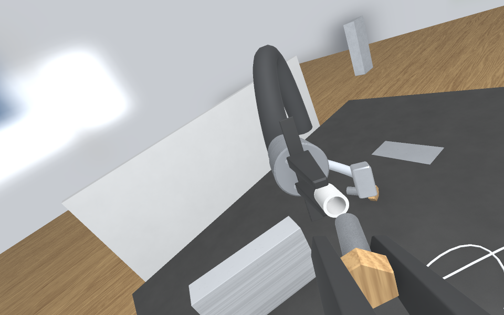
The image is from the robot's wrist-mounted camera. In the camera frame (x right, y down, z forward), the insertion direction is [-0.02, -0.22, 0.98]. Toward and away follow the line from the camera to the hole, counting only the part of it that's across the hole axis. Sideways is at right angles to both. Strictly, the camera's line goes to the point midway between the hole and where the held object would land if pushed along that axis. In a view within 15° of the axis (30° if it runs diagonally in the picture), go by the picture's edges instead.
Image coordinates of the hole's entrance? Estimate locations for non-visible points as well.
[336, 205]
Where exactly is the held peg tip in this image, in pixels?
[346, 222]
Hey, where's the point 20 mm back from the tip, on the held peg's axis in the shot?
[354, 245]
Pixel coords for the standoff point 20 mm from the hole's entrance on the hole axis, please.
[347, 218]
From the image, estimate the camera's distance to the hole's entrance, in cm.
19.0 cm
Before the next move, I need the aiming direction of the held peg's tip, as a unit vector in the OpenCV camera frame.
[0.19, -0.34, 0.92]
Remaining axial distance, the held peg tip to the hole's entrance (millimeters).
34.8 mm
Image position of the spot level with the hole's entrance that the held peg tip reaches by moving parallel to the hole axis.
[327, 200]
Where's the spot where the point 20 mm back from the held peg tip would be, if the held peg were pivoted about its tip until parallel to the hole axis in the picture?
[362, 241]
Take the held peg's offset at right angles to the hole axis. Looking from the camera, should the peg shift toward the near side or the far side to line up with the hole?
Far side
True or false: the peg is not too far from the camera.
True
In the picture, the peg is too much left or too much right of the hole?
Too much left
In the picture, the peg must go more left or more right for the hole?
More right
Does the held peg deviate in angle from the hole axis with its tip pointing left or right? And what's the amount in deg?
Right, 14°
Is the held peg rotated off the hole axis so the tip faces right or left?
Right
